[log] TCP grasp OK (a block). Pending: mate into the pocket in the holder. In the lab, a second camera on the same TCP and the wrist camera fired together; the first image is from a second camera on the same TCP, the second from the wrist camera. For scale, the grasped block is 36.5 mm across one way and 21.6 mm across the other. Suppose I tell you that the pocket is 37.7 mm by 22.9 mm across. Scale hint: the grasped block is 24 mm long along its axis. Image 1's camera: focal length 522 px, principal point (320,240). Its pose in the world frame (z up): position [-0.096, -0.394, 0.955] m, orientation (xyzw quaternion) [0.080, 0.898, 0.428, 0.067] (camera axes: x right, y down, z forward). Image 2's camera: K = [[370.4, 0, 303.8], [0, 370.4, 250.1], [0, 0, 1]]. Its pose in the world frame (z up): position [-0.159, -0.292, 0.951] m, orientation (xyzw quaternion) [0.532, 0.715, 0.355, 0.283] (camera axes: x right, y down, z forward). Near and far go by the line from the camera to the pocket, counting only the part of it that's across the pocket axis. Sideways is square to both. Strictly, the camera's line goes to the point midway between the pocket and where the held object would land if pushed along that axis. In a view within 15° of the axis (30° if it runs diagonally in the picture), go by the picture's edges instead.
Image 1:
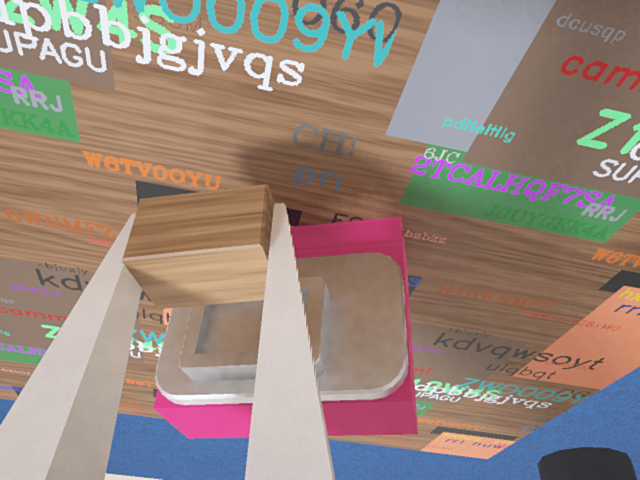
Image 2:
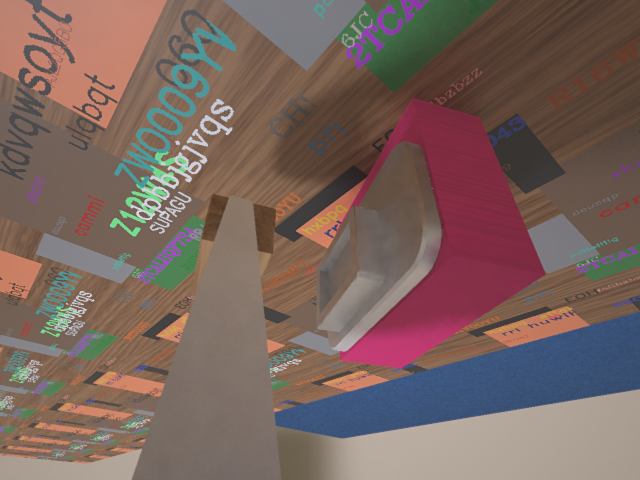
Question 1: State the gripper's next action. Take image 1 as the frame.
Twist the block 2.9 degrees clockwise, as seen from its rear end. Shift the block 1.5 mm away from the viewer. Then guide it straight in.
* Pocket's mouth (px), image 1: (253,320)
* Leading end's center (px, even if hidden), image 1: (224,273)
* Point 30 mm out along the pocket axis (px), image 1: (222,269)
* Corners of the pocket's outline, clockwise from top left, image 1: (207,295), (309,288), (304,348), (194,353)
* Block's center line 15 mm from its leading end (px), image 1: (207,242)
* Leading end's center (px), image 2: (263,259)
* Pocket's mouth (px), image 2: (333,270)
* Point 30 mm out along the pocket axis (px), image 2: (262,257)
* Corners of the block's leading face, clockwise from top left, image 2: (276,211), (272,253), (251,303), (255,264)
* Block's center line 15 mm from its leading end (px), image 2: (225,251)
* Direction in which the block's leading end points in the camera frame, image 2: [0.95, 0.21, 0.24]
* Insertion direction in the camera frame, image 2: [0.96, 0.18, 0.21]
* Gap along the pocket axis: 29.6 mm
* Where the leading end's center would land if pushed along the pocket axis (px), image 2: (334,272)
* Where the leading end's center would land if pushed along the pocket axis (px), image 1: (254,323)
